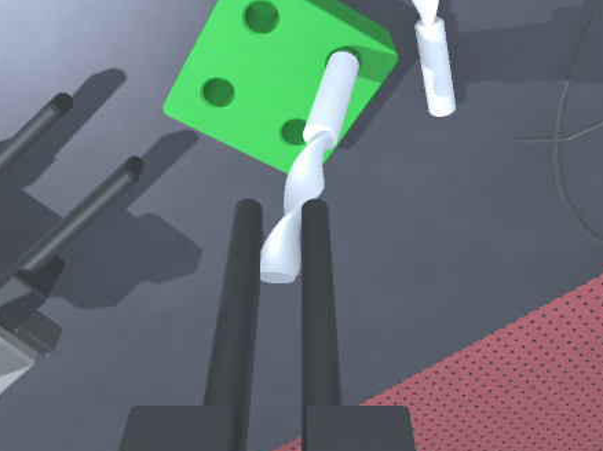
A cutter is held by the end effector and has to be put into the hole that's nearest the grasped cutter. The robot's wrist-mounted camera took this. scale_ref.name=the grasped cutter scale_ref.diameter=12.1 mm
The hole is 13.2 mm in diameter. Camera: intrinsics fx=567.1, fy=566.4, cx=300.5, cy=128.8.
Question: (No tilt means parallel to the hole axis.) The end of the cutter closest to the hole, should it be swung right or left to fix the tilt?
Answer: It should be swung left.

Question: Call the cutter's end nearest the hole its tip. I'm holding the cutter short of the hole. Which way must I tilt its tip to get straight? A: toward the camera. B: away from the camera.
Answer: B

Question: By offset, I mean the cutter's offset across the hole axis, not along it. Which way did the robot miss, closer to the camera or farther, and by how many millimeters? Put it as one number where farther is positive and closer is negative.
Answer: -2.1 mm
